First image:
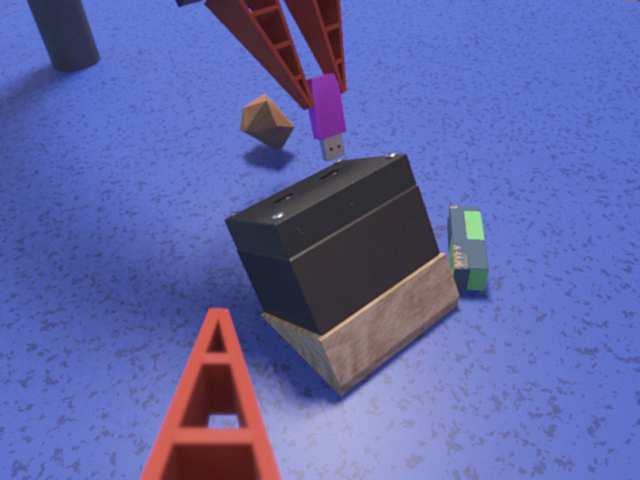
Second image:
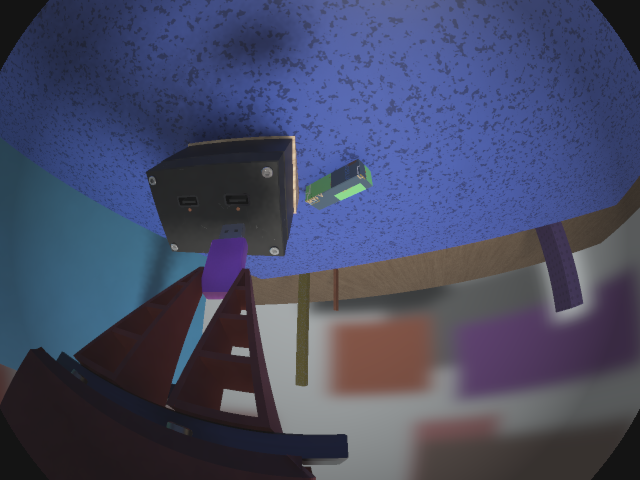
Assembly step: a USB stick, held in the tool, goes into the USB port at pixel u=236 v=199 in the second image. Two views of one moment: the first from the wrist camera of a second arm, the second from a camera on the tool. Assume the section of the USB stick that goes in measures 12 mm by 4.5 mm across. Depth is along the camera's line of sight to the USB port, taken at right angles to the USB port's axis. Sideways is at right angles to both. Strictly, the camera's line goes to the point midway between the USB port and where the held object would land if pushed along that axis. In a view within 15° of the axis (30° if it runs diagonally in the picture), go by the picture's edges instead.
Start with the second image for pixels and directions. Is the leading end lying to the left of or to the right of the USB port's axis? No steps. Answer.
right
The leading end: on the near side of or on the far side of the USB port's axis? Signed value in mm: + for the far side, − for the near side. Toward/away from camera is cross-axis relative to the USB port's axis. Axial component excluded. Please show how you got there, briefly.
The second image: leading end at (234, 226), USB port at (236, 199)
The first image: leading end at (334, 158), USB port at (329, 174)
Let g be the gap along the axis, d the offset away from the second image's camera, and s the offset to the right in the second image
s ≈ 6.5 mm
In the second image it looks 12.5 mm out along the axis: 0.53 g + 0.84 d - 0.04 s = 12.5
In the first image it looks 6.9 mm out along the axis: 0.98 g - 0.19 d - 0.02 s = 6.9
Solving: g = 9.0 mm, d = 9.5 mm
So: 9.5
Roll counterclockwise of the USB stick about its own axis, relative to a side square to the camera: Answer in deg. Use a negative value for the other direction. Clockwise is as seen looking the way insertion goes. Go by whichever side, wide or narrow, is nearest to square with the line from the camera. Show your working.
Across its leading end, its midline runs from (223, 227) to (244, 226)
Square to the camera, that would run from (223, 224) to (244, 229)
So it's rolled about 25° counterclockwise
So: 25
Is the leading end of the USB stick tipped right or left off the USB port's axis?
left
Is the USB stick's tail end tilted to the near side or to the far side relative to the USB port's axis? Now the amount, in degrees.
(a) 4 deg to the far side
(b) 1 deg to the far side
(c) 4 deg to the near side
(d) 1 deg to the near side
a
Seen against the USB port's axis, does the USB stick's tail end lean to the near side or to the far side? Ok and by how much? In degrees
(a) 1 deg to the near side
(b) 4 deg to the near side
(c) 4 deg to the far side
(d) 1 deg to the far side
c
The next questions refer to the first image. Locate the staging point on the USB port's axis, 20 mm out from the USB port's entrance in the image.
(316, 139)
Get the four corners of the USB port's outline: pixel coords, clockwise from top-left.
(317, 179), (335, 169), (340, 169), (322, 178)
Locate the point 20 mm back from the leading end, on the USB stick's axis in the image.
(327, 120)
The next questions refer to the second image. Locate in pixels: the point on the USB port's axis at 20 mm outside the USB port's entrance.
(223, 218)
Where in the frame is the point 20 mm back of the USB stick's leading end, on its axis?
(227, 255)
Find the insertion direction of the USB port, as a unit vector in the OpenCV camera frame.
[0.00, -0.59, 0.81]
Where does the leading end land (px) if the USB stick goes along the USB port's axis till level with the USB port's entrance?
(239, 218)
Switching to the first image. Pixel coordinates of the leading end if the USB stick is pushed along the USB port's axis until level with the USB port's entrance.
(340, 173)
